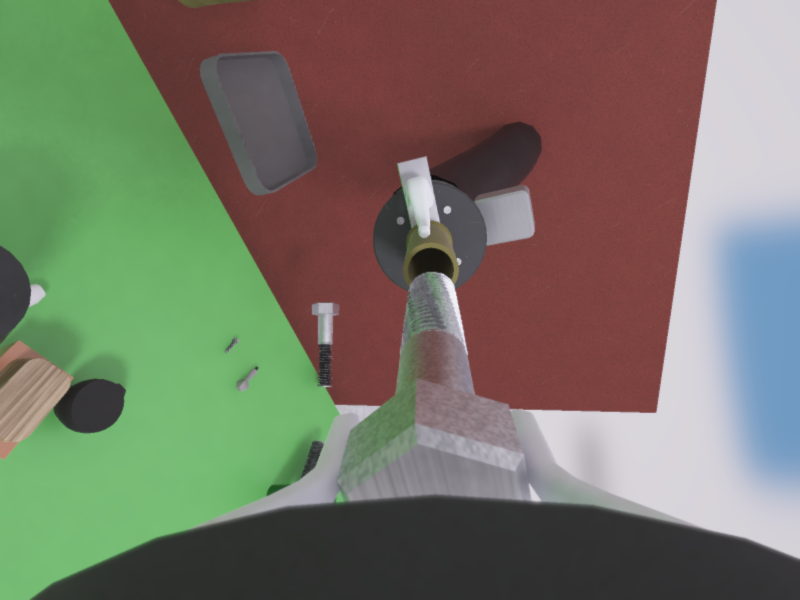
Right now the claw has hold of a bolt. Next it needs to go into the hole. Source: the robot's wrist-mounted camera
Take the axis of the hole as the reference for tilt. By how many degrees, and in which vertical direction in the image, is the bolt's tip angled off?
3° up
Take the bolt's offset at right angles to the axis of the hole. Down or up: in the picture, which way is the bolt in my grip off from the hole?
down
